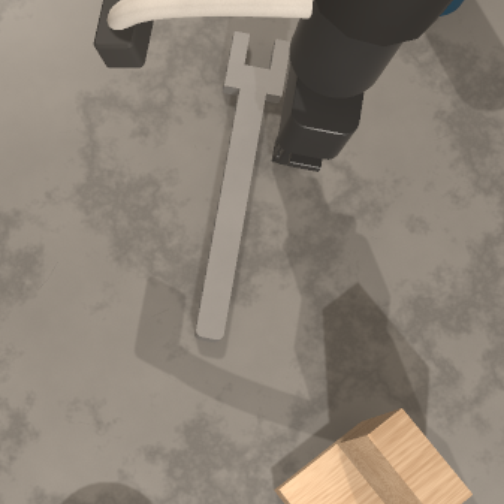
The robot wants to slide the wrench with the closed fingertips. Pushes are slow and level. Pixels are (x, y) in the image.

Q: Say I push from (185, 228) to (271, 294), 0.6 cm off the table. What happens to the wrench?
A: It slides, and turns counterclockwise by about 20° (seen from above).
